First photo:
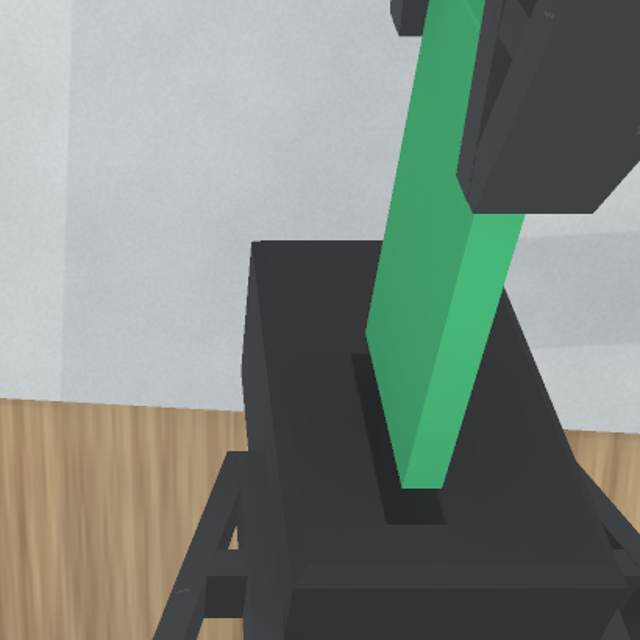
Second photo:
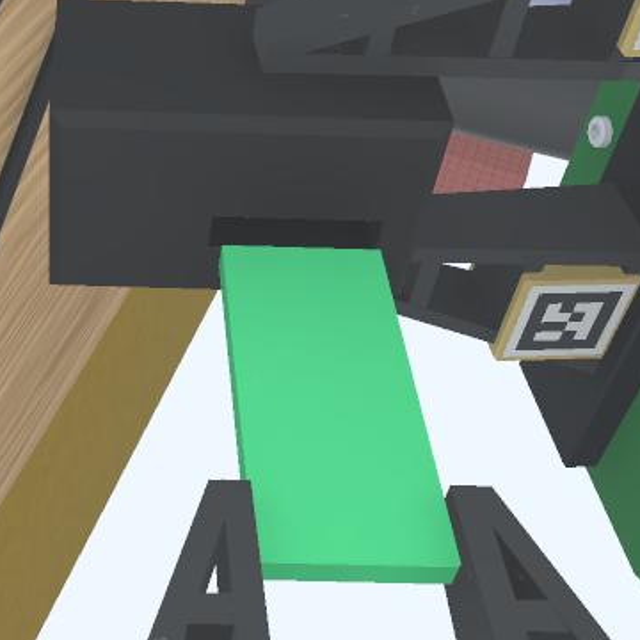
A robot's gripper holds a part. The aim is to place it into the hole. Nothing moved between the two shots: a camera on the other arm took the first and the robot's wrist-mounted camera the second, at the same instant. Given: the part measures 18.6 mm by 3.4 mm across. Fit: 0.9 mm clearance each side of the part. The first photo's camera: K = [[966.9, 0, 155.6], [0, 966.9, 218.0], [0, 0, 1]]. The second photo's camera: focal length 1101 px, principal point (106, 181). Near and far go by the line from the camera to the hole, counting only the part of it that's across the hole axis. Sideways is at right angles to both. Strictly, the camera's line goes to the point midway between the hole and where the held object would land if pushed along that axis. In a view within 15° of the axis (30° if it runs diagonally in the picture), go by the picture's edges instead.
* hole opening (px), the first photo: (394, 430)
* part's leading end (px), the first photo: (400, 405)
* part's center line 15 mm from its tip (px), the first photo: (428, 287)
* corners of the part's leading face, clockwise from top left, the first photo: (365, 334), (398, 334), (441, 490), (401, 490)
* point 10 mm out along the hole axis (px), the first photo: (411, 358)
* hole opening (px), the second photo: (295, 235)
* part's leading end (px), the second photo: (298, 256)
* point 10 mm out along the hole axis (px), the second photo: (306, 296)
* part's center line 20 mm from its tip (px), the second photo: (323, 392)
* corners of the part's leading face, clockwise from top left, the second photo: (221, 243), (380, 248), (374, 268), (218, 264)
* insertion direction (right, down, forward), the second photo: [0.00, -0.66, 0.75]
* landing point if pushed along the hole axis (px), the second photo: (295, 235)
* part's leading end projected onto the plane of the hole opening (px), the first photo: (394, 430)
